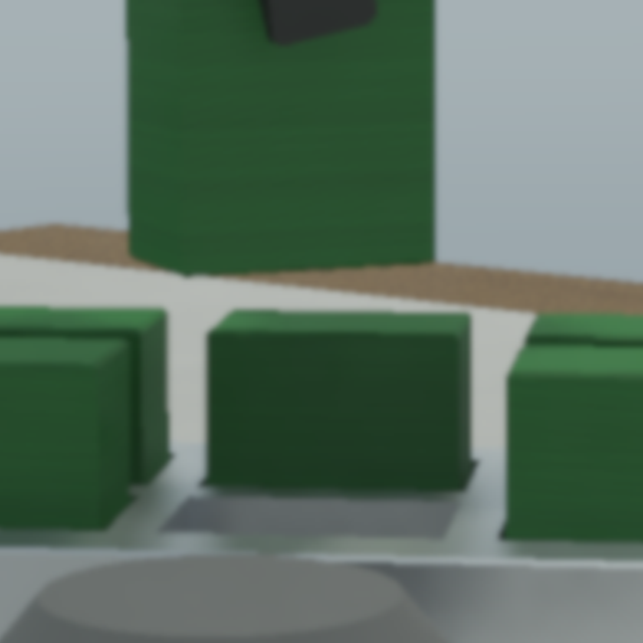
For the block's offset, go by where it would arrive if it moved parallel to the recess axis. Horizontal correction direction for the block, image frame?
right
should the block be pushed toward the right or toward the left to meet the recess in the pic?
toward the right
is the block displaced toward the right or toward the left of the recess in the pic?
toward the left
